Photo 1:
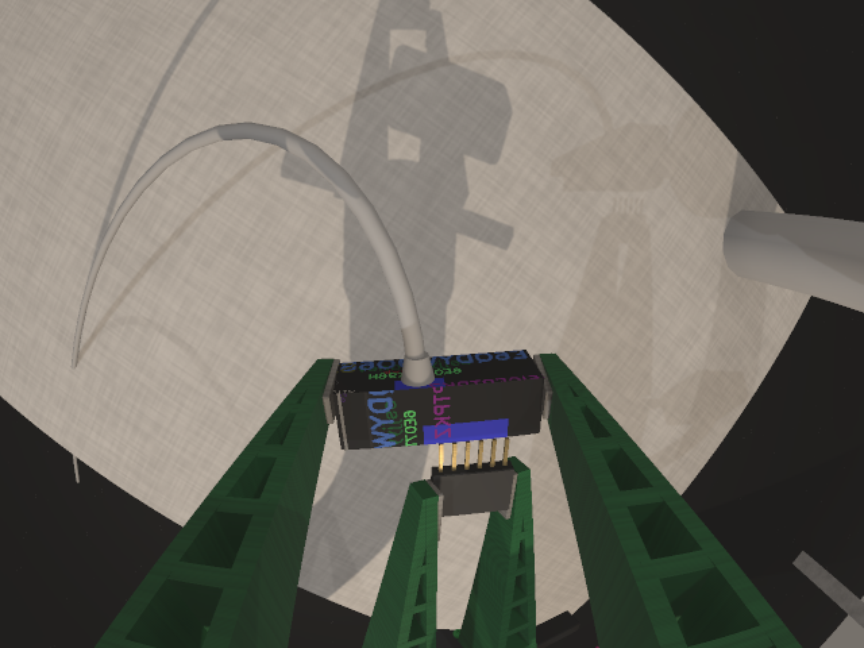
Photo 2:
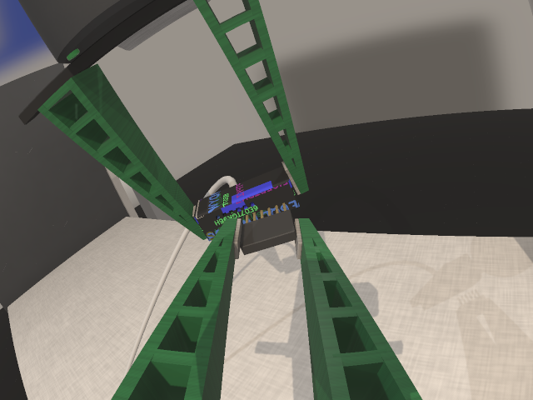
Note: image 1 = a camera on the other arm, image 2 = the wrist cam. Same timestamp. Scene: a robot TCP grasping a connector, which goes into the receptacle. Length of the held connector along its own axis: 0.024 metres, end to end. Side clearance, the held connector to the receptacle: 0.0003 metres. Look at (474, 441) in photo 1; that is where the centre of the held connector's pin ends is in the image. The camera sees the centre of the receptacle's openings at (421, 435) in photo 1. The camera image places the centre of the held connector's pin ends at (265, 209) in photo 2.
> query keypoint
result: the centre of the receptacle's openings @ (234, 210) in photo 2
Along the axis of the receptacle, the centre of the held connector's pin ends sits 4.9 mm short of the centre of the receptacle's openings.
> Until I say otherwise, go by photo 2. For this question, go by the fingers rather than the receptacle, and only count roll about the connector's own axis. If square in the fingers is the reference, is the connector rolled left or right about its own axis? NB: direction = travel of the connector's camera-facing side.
left

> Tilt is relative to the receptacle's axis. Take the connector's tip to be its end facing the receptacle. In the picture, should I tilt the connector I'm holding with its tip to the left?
Yes

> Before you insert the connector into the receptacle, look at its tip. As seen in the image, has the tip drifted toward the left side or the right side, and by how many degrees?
The right side, 3 degrees

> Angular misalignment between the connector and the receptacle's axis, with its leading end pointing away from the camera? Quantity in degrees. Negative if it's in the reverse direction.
0

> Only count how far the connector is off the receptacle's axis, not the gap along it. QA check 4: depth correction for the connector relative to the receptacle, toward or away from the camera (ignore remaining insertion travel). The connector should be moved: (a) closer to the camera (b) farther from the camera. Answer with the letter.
b

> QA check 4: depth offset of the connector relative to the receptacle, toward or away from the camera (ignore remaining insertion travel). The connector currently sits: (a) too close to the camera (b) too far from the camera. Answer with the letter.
a

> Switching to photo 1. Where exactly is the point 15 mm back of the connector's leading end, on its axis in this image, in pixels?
(471, 485)

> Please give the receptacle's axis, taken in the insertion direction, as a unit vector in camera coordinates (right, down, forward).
[-0.04, -0.93, -0.36]

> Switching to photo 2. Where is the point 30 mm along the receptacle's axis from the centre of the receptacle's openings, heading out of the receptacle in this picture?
(235, 252)

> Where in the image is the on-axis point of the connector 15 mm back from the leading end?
(267, 229)

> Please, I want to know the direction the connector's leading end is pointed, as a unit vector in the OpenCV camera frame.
[-0.06, -0.51, 0.86]

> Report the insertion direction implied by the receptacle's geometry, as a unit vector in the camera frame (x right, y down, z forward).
[-0.10, -0.49, 0.86]

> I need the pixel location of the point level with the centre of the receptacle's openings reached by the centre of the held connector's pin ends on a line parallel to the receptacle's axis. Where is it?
(264, 204)

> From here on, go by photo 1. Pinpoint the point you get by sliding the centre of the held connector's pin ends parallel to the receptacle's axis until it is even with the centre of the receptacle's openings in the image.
(474, 425)
